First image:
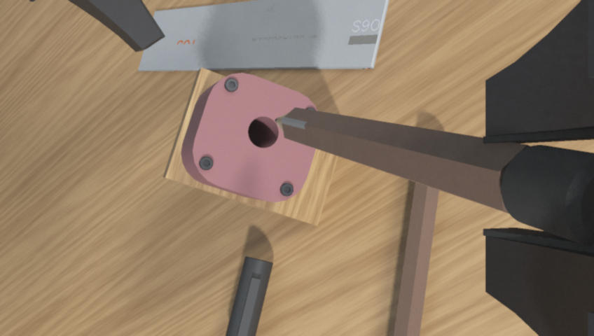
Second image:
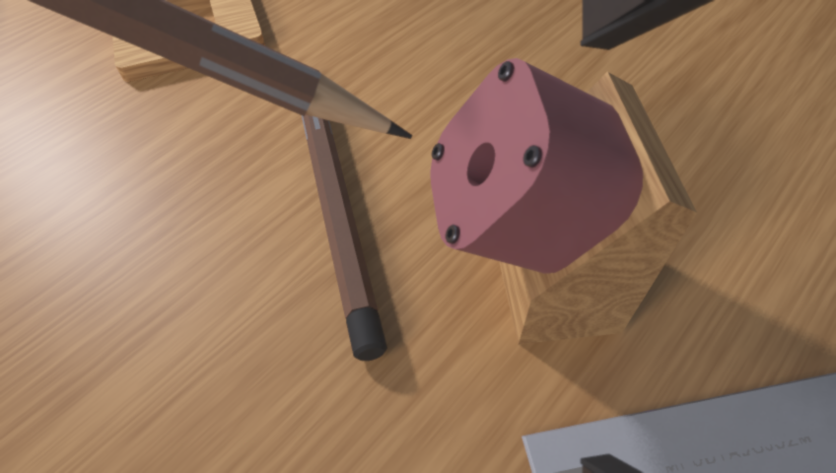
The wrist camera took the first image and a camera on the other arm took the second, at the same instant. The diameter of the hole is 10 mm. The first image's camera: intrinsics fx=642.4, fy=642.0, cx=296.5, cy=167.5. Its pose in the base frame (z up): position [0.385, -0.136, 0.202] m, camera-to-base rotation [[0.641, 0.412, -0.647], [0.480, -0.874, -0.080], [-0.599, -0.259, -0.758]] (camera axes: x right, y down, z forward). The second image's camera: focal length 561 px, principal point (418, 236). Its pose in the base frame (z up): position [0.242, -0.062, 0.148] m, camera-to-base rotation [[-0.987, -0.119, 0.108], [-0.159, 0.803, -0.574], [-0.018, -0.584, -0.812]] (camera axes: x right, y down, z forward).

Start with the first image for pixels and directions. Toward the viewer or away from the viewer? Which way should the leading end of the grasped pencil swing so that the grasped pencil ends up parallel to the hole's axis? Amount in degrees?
2.3° toward

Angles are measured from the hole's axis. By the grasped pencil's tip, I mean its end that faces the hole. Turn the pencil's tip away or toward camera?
toward

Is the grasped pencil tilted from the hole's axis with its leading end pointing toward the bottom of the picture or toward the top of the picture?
up

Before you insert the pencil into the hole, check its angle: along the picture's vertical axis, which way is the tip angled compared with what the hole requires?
Up

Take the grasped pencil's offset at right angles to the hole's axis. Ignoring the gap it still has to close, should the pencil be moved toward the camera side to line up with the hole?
No

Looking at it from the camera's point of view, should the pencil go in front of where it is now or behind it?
behind

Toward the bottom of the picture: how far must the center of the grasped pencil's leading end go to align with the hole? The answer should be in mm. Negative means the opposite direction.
3

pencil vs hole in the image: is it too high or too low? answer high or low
high
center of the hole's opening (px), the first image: (263, 132)
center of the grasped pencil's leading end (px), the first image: (276, 120)
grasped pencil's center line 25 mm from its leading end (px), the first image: (303, 126)
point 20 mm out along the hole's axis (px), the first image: (281, 128)
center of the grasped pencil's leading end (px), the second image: (411, 136)
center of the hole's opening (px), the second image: (480, 164)
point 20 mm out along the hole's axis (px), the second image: (401, 135)
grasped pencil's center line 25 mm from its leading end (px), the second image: (289, 83)
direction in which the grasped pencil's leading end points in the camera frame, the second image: [0.87, 0.32, 0.37]
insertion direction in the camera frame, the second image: [0.85, 0.23, 0.48]
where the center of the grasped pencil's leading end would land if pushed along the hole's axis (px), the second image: (487, 165)
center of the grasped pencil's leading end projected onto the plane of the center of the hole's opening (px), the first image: (259, 124)
